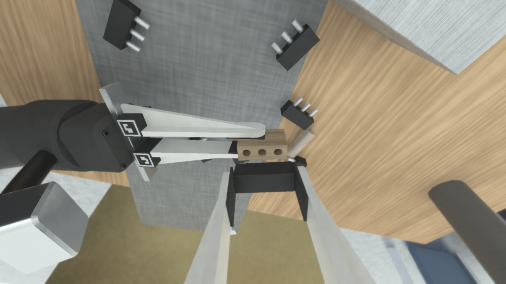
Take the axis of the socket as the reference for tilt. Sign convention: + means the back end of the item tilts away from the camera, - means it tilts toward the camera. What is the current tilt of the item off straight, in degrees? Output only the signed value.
-11

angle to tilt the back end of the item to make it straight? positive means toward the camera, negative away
-11°

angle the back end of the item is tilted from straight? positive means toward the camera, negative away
+11°

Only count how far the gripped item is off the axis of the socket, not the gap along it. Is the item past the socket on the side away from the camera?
Yes
